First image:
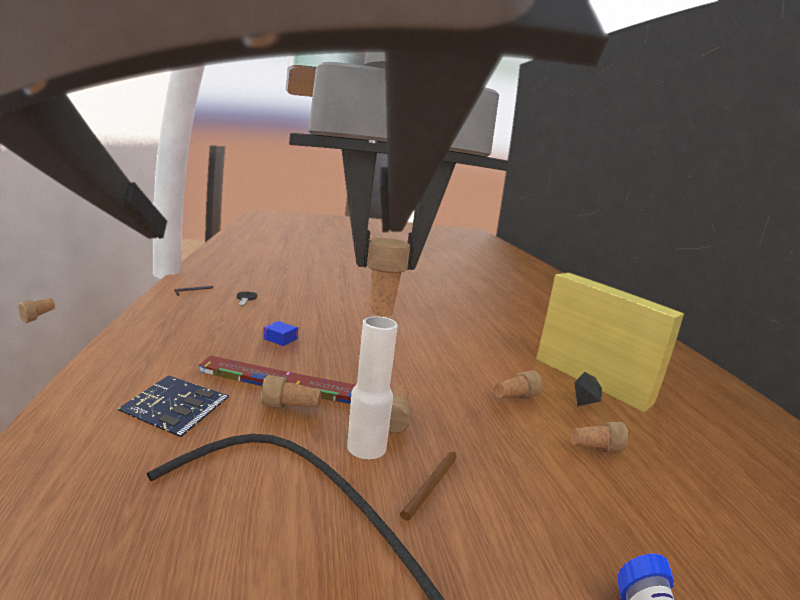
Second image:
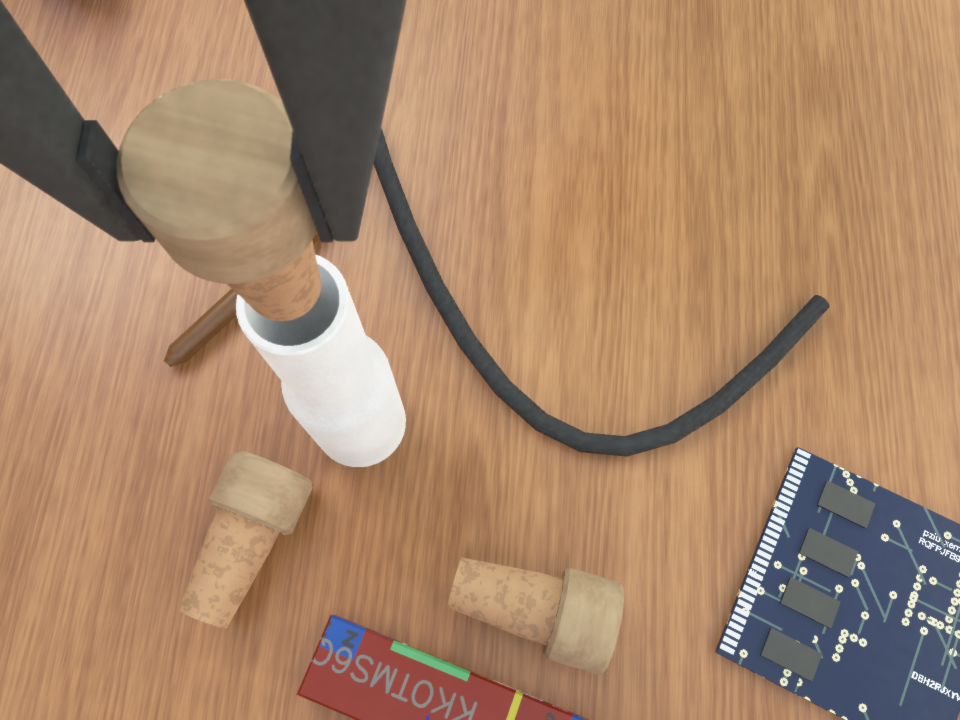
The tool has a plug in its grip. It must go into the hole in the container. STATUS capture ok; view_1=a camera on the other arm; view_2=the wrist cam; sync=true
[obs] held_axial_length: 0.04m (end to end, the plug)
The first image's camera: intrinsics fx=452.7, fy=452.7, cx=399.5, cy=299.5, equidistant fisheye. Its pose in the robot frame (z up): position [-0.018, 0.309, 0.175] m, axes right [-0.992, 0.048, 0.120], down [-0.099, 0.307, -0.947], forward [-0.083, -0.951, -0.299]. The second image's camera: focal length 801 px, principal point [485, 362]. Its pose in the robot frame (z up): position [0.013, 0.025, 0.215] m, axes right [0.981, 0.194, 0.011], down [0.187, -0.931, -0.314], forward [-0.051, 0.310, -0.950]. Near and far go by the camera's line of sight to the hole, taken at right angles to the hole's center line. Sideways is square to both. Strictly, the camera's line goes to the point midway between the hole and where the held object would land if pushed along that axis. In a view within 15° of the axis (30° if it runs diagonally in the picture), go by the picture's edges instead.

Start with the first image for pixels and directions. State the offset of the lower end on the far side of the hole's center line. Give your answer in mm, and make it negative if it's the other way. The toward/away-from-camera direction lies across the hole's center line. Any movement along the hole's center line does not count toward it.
-0.1
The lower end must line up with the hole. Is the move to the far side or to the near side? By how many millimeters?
far side, 0.1 mm
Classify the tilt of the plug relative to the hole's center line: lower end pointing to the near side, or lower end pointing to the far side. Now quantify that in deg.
0°
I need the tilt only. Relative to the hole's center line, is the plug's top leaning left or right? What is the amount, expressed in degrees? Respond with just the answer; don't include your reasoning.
0°
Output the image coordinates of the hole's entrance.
[380, 322]
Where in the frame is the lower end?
[381, 312]
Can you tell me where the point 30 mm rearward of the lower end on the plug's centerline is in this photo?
[387, 259]
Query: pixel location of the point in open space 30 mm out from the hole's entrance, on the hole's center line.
[386, 270]
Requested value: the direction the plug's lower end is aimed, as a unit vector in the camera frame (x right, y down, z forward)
[-0.12, 0.95, 0.30]
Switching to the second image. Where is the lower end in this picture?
[284, 286]
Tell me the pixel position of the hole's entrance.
[292, 301]
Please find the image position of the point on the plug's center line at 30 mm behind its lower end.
[231, 194]
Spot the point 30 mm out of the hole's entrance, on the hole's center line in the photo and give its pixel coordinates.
[244, 217]
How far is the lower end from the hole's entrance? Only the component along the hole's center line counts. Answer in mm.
6.1 mm
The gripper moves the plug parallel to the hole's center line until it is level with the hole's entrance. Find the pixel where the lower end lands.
[292, 300]
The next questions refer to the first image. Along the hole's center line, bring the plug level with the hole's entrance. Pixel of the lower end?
[380, 322]
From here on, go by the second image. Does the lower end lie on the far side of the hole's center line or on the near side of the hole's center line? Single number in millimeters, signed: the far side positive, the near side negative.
0.1
